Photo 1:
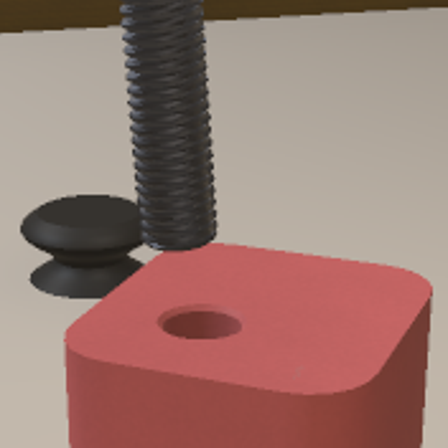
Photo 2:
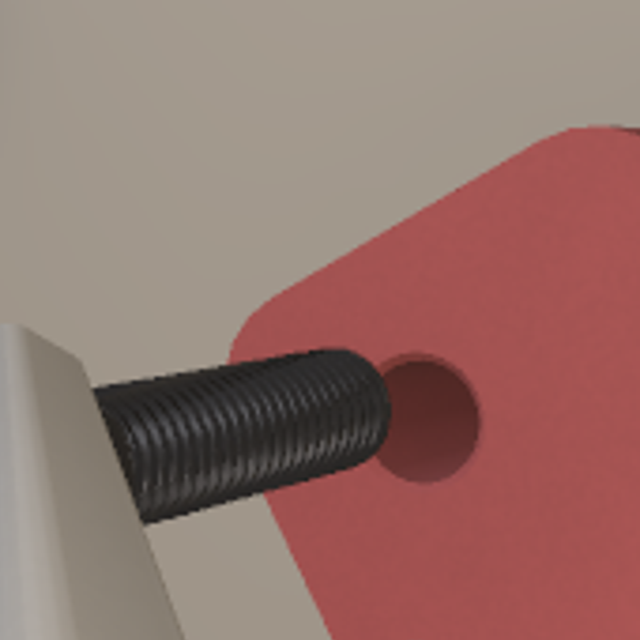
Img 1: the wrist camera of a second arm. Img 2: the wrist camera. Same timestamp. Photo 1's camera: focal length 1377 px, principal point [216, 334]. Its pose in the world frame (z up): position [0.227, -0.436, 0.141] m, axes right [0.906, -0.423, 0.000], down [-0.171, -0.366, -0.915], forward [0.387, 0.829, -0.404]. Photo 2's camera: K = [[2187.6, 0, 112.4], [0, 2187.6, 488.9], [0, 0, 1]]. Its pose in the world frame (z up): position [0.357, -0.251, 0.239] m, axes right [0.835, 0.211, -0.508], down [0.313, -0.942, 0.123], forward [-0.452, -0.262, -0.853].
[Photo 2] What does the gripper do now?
Swing the held part's tail end 5.7° towards the camera, pivoting on its tip. Shift the held part 3 mm down in the image and 1 mm towards the camera. Then guide it straight in.
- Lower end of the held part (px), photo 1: [179, 236]
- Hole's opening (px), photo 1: [202, 321]
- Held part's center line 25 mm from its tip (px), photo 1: [164, 43]
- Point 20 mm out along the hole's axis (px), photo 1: [201, 172]
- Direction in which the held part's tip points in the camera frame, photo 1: [0.06, 0.88, 0.48]
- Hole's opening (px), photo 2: [417, 423]
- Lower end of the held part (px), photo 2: [338, 408]
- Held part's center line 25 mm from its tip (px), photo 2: [157, 448]
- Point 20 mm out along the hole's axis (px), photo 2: [313, 449]
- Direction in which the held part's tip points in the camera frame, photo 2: [0.59, -0.14, 0.80]
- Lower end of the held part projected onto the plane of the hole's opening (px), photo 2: [396, 395]
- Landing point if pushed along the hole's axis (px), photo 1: [180, 319]
